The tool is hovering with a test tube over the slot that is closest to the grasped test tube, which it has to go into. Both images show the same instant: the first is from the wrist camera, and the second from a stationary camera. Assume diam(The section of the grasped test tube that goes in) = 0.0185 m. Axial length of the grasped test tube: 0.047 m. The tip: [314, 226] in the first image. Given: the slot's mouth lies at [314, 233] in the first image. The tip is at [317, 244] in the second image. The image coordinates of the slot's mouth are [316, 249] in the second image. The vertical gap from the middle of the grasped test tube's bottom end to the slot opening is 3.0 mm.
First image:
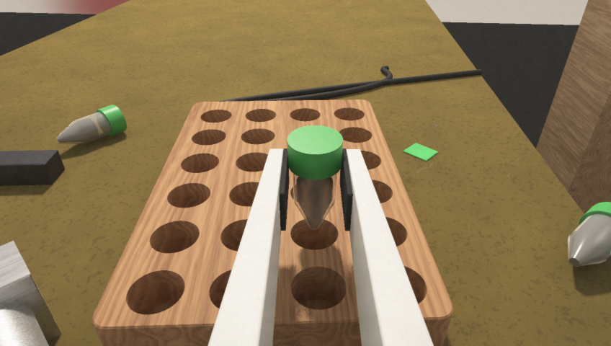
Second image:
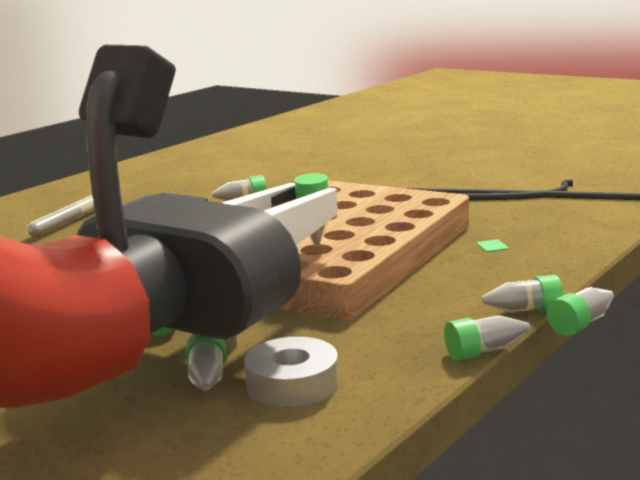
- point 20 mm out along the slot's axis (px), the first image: [314, 198]
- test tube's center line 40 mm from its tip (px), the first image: [314, 154]
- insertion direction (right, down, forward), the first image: [0.00, 0.84, 0.55]
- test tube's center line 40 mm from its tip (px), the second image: [312, 189]
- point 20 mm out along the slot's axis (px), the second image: [314, 221]
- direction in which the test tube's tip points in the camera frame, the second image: [0.08, 0.93, 0.35]
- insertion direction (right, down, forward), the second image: [0.05, 0.95, 0.32]
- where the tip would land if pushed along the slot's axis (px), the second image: [317, 249]
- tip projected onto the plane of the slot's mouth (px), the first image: [314, 231]
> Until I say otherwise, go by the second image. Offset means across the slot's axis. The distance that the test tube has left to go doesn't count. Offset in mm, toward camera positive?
-1 mm
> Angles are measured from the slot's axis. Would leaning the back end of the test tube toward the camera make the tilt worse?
Yes
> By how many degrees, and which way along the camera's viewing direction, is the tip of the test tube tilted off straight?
2° away from the camera
